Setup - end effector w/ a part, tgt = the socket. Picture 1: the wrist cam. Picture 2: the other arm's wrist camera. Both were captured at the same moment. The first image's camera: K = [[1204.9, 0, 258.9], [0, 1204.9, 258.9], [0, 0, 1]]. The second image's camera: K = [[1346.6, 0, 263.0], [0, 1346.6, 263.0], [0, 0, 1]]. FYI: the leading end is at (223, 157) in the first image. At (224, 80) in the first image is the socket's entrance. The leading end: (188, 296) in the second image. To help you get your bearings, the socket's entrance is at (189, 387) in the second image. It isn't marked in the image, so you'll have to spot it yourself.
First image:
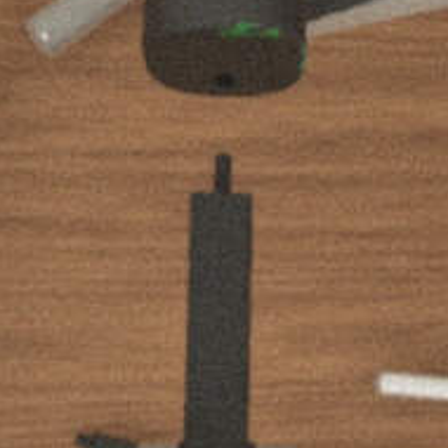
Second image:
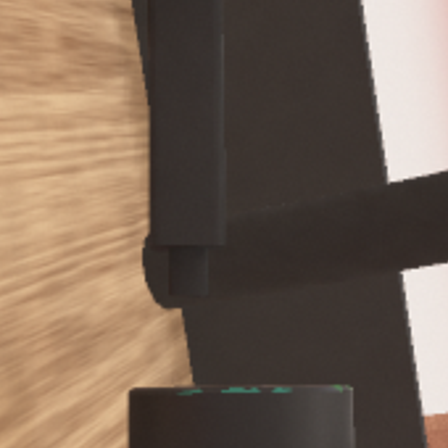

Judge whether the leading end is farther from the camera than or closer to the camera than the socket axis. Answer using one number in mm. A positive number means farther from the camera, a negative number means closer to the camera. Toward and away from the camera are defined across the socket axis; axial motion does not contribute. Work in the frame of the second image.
0.0
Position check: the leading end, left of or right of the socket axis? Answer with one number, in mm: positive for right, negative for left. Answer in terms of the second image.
0.0
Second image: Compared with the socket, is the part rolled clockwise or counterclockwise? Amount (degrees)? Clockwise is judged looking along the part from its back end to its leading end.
0°
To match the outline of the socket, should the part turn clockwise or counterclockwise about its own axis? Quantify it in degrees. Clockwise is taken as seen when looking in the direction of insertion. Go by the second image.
0°
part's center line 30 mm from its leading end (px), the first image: (217, 425)
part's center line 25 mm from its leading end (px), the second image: (186, 52)
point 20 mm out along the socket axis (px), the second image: (187, 189)
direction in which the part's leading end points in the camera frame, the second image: [0.01, 1.00, -0.08]
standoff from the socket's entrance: 9.1 mm
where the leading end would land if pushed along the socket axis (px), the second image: (189, 387)
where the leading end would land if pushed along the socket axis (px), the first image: (224, 80)
